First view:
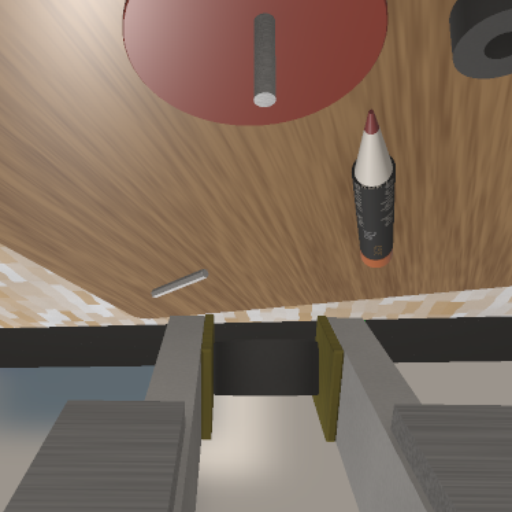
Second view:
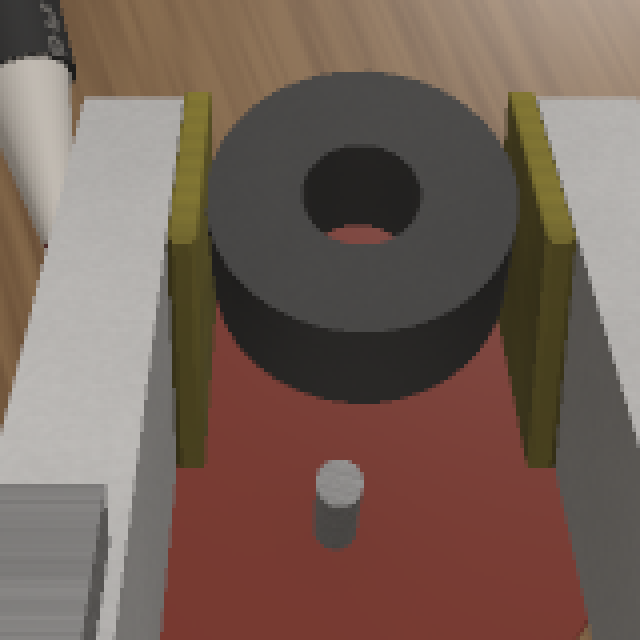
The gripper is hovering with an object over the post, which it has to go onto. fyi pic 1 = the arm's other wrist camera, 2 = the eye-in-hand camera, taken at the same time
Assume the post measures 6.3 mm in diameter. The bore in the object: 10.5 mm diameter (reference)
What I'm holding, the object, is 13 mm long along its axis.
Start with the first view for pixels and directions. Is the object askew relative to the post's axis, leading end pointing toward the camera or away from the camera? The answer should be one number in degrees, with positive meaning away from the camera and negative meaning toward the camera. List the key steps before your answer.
Leading end at (265, 342)
10 mm back along its center line: (265, 381)
If it were straight, that would be at (265, 381)
The difference has a component of 1.0 px away from the camera
At about 0.64 px/mm, that's 1.0 / 0.64 = 1.6 mm
Its rear end leans asin(1.6 / 10) = 9° that way, so its leading end points toward the camera
Answer: -9

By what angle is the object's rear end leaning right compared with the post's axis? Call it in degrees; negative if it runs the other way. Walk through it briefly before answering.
Leading end at (265, 342)
10 mm back along its center line: (265, 381)
If it were straight, that would be at (265, 381)
The difference has a component of 0.1 px right
At about 3.89 px/mm, that's 0.1 / 3.89 = 0.0 mm
Its rear end leans asin(0.0 / 10) = 0° that way
Answer: 0

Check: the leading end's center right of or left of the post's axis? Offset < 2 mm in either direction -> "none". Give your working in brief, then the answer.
Leading end at (265, 342), post at (264, 100)
Gap along the axis ≈ 70.6 mm
Pushed straight on, it lands at (264, 104)
Its miss has a component of 0.6 px left
Scale that way ≈ 3.5 px/mm
Offset = 0.6 / 3.5 = 0.2 mm
Answer: none

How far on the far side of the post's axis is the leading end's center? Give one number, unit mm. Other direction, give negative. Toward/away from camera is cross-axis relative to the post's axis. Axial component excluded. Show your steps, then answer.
The first view: leading end at (265, 342), post at (264, 100)
The second view: leading end at (358, 272), post at (339, 482)
Let g be the gap along the axis, d the offset away from the first view's camera, and s the offset to the right in the first view
s ≈ -0.2 mm
In the first view it looks 57.7 mm out along the axis: 0.8 g + 0.6 d = 57.7
In the second view it looks 19.3 mm out along the axis: 0.25 g + 0.95 d - 0.18 s = 19.3
Solving: g = 70.9 mm, d = 1.6 mm
Answer: 1.6
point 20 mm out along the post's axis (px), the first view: (265, 163)
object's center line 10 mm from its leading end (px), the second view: (360, 214)
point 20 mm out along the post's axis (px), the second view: (343, 441)
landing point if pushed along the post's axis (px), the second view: (339, 467)
